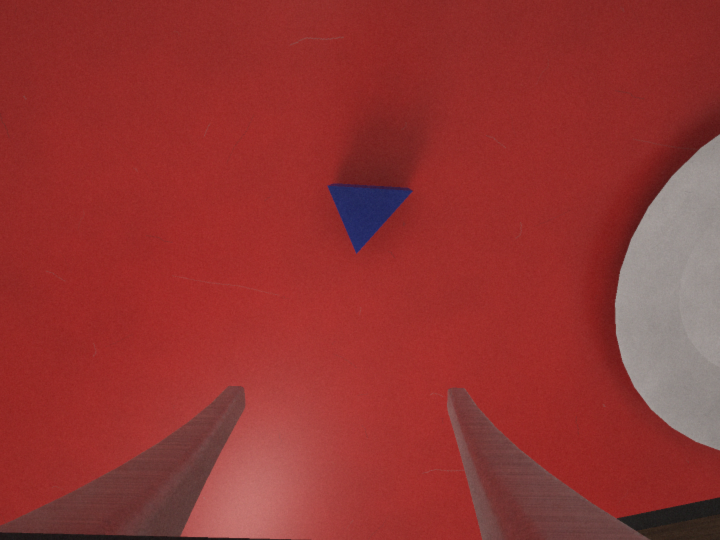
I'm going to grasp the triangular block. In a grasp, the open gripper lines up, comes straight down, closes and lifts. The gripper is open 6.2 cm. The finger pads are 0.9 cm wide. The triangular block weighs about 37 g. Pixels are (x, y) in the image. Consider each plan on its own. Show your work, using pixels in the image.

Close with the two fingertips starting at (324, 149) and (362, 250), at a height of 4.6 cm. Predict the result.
Way in: clear.
Between the pads: nothing. They close 0.4 cm short of it.
Answer: The fingers miss it, and close on air.

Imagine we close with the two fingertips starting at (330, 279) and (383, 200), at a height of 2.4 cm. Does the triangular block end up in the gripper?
Way in: a finger hits the triangular block at (387, 205).
Answer: No
